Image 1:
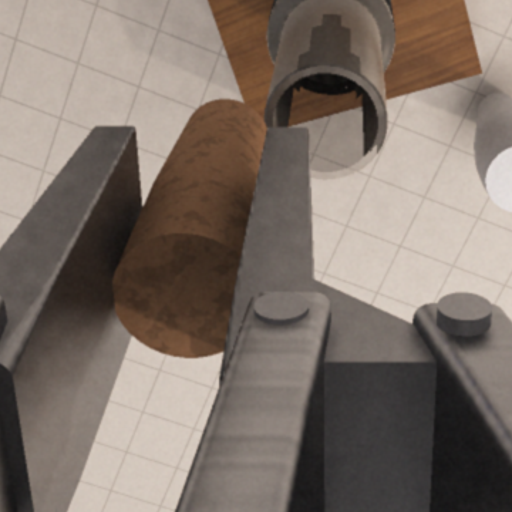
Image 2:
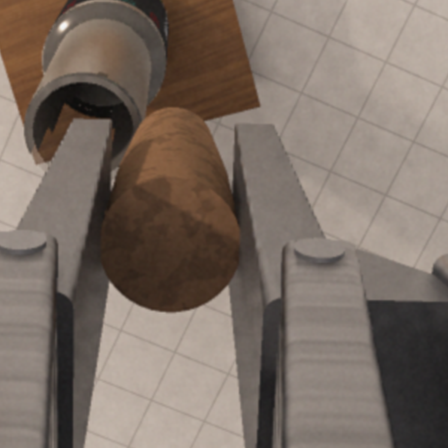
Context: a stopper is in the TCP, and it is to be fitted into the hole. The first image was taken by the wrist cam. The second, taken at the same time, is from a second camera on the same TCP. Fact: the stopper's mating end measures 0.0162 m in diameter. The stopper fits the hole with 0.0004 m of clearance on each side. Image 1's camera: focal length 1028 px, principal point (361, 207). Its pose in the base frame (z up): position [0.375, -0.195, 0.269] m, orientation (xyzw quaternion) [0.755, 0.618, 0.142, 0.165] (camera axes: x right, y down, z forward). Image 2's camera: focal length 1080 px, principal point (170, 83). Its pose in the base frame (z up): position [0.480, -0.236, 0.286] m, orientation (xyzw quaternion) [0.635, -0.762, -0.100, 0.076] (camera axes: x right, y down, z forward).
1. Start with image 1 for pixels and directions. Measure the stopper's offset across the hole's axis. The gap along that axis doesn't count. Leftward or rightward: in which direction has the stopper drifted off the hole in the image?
Leftward

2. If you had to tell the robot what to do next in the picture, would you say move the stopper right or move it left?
I'd say move it right.

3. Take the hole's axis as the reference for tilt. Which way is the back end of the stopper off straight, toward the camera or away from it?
Away from the camera, by 2.6°.

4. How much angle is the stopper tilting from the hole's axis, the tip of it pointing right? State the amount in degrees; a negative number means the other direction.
-0.6

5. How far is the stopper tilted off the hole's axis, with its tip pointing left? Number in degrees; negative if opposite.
0.6

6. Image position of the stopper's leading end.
(227, 137)

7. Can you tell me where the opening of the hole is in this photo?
(325, 123)

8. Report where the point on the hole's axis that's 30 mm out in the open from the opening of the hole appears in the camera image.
(320, 201)

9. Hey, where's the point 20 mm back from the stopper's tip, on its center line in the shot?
(211, 196)

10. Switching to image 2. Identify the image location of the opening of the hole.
(83, 131)

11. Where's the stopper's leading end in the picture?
(173, 146)

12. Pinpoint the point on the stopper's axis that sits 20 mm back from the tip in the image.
(172, 182)

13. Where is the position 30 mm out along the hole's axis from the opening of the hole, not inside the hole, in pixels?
(64, 193)

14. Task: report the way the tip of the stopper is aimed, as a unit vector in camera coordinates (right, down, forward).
[0.01, -0.20, 0.98]

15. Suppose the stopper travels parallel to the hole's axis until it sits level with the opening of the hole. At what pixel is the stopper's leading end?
(173, 134)

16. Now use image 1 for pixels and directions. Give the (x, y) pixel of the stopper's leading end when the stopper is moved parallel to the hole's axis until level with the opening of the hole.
(231, 122)
